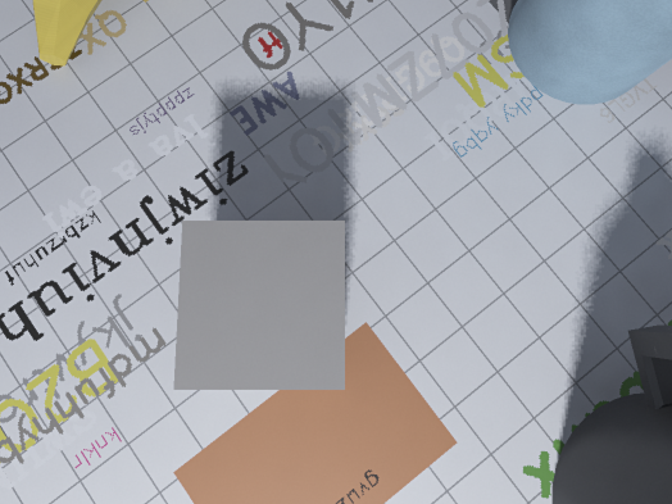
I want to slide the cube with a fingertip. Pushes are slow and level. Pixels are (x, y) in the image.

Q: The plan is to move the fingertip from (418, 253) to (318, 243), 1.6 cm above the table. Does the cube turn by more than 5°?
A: Yes
